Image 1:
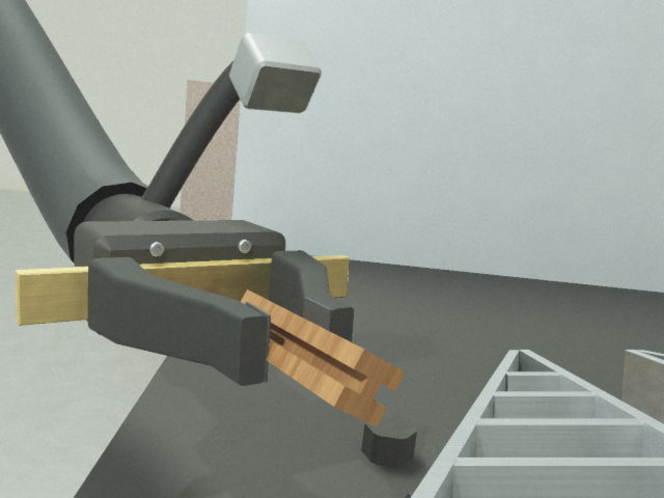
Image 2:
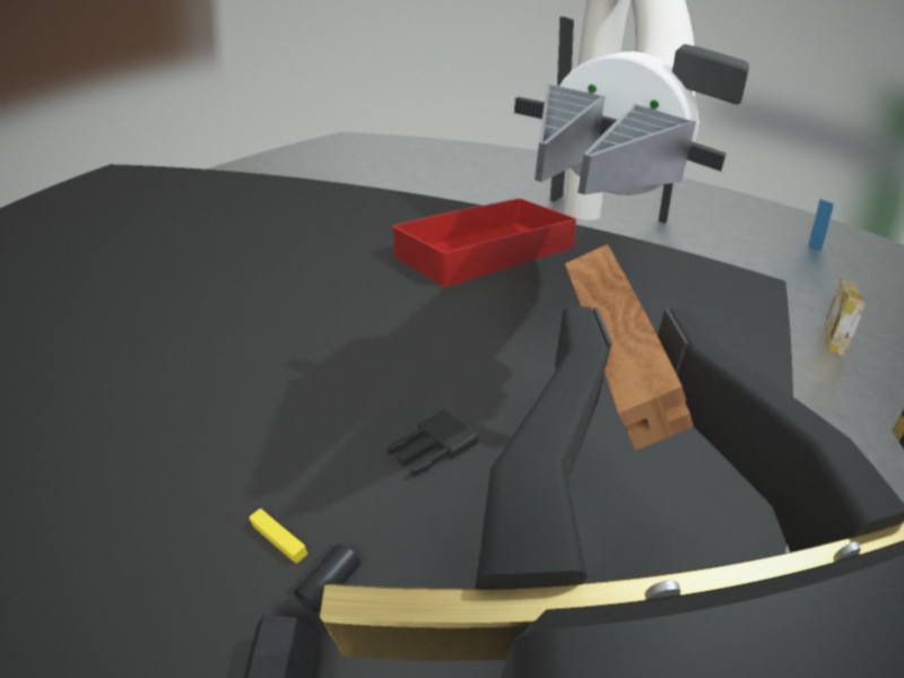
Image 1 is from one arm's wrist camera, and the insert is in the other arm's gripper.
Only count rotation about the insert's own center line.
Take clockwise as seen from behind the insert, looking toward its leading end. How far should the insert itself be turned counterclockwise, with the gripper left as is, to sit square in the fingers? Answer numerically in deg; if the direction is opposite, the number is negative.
-30.0
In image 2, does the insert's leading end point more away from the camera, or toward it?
Away
